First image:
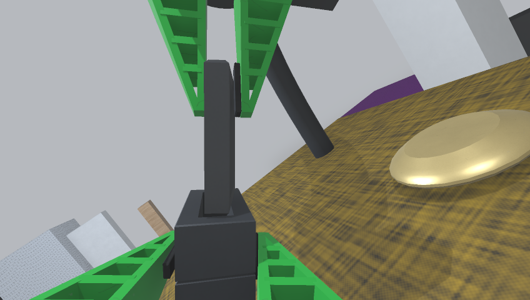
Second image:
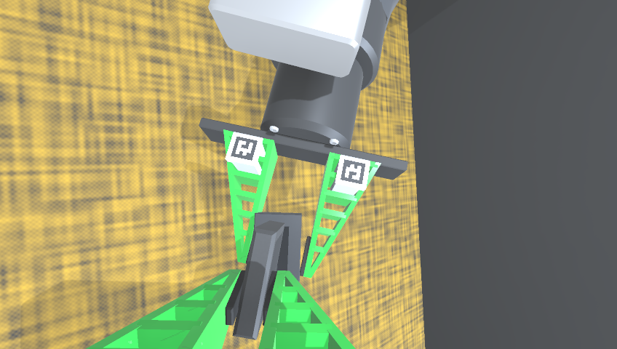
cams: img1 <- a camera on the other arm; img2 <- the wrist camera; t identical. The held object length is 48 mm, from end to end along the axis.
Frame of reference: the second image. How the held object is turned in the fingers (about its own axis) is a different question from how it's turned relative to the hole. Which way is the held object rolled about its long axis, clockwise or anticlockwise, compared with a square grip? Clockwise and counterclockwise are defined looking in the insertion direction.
Clockwise

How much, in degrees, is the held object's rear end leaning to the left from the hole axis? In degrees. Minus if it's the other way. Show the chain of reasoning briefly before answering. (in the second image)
Leading end at [271, 255]
30 mm back along its center line: [262, 270]
If it were straight, that would be at [262, 270]
The difference has a component of 0.2 px to the left
At about 2.65 px/mm, that's 0.2 / 2.65 = 0.1 mm
Its rear end leans asin(0.1 / 30) = 0° that way
So: 0

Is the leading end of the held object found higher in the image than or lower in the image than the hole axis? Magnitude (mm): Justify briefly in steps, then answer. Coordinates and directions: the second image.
Leading end at [271, 255], hole at [276, 264]
Gap along the axis ≈ 0.4 mm
Pushed straight in, it lands at [271, 255]
Its miss has a component of 9.2 px toward the top of the picture
Scale that way ≈ 2.11 px/mm
Offset = 9.2 / 2.11 = 4.4 mm
So: Higher, 4.4 mm

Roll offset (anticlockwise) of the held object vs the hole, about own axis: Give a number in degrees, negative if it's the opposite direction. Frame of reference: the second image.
-8

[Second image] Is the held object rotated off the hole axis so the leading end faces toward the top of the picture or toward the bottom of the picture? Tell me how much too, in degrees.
0 deg

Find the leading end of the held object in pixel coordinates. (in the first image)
[222, 203]

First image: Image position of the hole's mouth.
[215, 201]

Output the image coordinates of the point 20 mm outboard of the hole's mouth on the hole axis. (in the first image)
[215, 151]

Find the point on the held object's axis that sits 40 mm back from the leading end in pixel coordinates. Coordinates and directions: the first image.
[222, 96]

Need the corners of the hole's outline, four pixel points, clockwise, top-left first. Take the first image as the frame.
[202, 192], [227, 191], [233, 215], [197, 217]

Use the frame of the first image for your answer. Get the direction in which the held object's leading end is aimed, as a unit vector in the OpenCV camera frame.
[-0.01, 1.00, 0.04]

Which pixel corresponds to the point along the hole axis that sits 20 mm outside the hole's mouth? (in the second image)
[271, 275]

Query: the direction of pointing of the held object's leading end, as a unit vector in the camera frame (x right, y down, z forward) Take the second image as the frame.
[-0.03, 0.11, 0.99]

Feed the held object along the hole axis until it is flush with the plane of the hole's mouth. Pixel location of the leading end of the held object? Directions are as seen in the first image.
[222, 204]
